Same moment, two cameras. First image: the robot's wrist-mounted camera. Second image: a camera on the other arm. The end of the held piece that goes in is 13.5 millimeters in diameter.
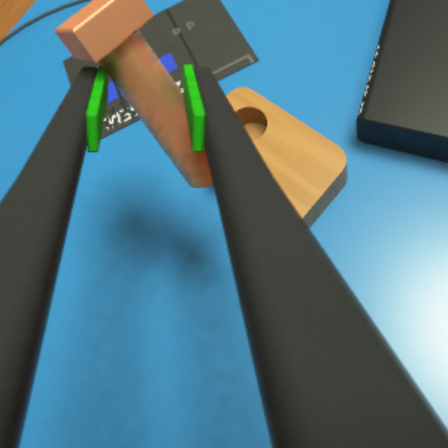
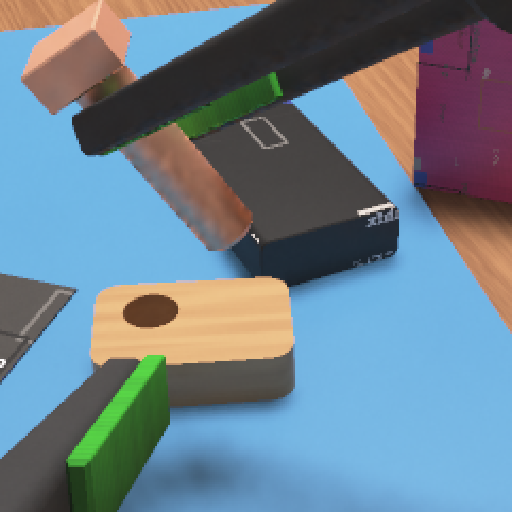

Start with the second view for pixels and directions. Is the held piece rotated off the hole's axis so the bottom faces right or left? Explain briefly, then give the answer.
Bottom at (233, 235)
50 mm back along its center line: (90, 71)
If it were straight, that would be at (219, 39)
The difference has a component of 132.2 px left
At about 4.78 px/mm, that's 132.2 / 4.78 = 27.7 mm
Its back end leans asin(27.7 / 50) = 34° that way, so its bottom points right
Final answer: Right

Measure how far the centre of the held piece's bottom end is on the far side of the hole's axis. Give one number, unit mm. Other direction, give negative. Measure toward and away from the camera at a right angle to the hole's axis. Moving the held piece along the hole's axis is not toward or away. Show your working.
The second view: bottom at (233, 235), hole at (150, 311)
The first view: bottom at (210, 174), hole at (247, 124)
Let g be the gap along the axis, d the offset away from the second view's camera, and s the offset to the right in the second view
s ≈ 22.5 mm
In the second view it looks 15.7 mm out along the axis: 0.8 g + 0.61 d - 0.02 s = 15.7
In the first view it looks -14.9 mm across the axis (right is positive): 0.82 d + 0.57 s = -14.9
Solving: g = 46.0 mm, d = -33.8 mm
Final answer: -33.8

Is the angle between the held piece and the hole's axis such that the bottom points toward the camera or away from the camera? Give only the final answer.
Toward

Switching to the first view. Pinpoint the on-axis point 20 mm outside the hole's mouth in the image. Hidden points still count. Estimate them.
(238, 98)

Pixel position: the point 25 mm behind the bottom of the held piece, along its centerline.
(163, 108)

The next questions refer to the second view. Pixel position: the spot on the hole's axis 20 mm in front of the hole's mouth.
(143, 252)

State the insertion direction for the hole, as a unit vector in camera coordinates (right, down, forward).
[-0.05, 0.78, 0.63]

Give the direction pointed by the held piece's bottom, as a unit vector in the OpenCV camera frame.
[0.52, 0.67, 0.53]

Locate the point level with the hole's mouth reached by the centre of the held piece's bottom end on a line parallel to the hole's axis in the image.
(243, 381)

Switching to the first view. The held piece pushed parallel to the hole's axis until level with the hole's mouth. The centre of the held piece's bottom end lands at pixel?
(239, 227)

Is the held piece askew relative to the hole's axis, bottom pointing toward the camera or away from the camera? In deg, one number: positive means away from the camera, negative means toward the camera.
-33
